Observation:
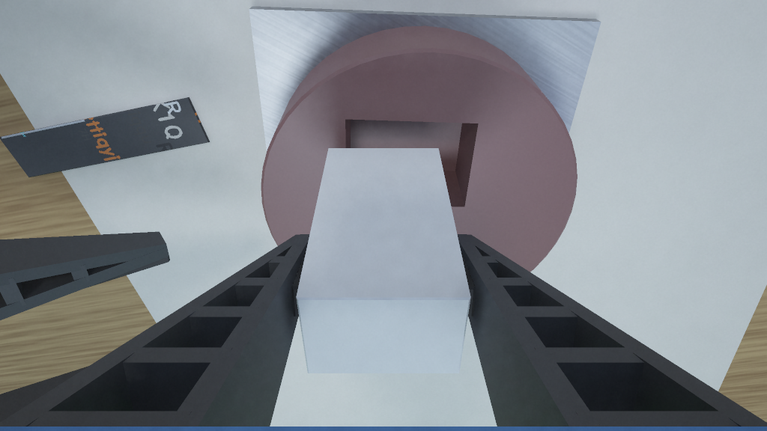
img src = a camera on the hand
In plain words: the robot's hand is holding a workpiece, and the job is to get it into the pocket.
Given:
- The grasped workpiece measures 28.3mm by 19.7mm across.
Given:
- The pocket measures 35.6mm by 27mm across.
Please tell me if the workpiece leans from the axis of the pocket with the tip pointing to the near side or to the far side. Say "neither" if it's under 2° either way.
neither

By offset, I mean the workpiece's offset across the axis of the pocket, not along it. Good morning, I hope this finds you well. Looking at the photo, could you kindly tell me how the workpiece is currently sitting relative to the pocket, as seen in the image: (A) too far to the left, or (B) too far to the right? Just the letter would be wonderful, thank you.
A

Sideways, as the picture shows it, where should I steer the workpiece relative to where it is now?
Further right

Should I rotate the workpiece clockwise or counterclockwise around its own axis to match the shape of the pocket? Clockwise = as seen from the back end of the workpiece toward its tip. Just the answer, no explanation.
Clockwise

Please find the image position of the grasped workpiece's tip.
(383, 180)

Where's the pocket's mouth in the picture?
(408, 165)

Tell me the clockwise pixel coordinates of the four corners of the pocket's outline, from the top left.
(345, 119), (478, 123), (464, 207), (346, 203)

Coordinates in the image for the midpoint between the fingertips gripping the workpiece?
(383, 246)

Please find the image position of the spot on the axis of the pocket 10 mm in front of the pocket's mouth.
(410, 184)

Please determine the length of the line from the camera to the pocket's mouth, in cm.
13.1 cm

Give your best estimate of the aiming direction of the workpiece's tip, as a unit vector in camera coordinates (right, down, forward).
[0.00, -0.57, 0.82]

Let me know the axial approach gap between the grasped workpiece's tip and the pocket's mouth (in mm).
7.9 mm

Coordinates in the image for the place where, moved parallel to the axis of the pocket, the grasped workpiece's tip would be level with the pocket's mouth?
(383, 166)
